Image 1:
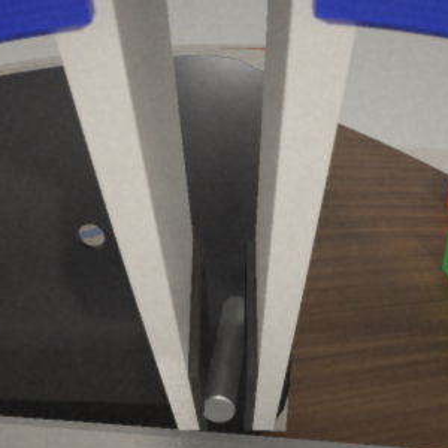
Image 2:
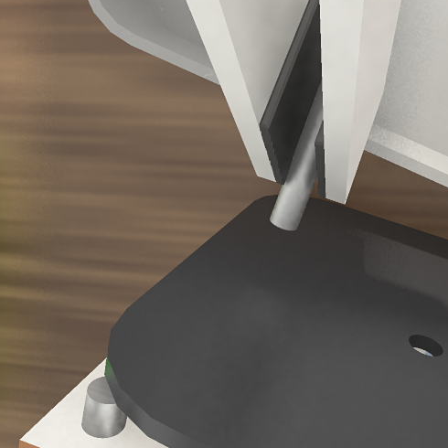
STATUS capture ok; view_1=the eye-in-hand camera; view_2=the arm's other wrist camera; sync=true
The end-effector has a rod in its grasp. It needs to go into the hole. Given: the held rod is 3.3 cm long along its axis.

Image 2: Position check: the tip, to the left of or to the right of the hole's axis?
Left

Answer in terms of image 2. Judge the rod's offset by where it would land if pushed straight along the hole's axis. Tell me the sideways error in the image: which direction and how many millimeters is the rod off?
Left, 30.0 mm

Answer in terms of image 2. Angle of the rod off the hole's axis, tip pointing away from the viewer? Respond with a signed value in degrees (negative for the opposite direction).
-1.1

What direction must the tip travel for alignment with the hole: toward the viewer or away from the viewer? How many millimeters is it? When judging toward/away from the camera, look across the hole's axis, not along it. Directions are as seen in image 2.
14.1 mm toward

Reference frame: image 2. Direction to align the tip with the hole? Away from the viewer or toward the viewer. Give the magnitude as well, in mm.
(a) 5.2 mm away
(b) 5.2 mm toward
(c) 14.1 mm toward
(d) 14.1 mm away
c

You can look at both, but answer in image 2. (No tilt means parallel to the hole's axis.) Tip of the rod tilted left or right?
Left

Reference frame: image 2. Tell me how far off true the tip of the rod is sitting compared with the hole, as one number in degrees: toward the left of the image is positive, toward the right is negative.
5.3°

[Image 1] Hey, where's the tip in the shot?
(236, 307)

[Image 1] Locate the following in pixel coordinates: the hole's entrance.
(90, 237)

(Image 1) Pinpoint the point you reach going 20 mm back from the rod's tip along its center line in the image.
(226, 363)

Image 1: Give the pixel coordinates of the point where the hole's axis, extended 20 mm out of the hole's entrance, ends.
(65, 279)

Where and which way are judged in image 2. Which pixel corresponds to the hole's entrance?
(425, 345)

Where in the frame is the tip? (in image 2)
(283, 224)

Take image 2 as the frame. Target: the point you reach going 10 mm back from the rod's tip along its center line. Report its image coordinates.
(301, 176)

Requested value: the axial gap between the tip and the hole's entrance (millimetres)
6.9

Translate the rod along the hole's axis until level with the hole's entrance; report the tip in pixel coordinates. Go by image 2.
(274, 257)

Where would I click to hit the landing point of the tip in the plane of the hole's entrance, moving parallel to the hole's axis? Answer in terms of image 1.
(236, 292)
